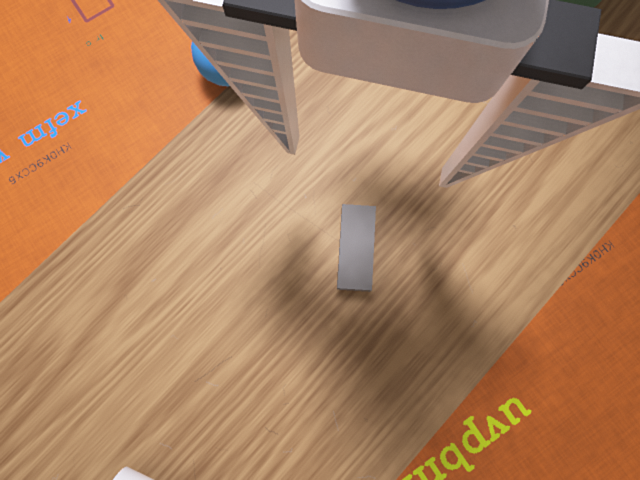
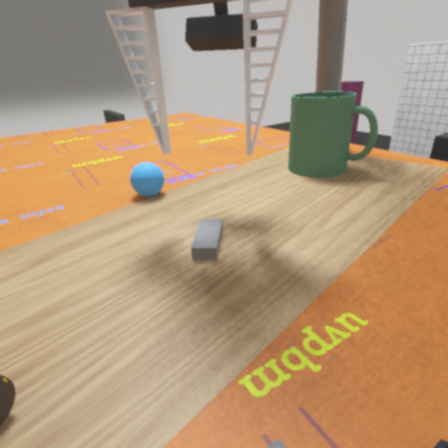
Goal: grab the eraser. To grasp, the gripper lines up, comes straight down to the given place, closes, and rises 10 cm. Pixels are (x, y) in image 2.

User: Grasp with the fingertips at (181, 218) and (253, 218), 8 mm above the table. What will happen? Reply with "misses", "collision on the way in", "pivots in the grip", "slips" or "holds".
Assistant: misses
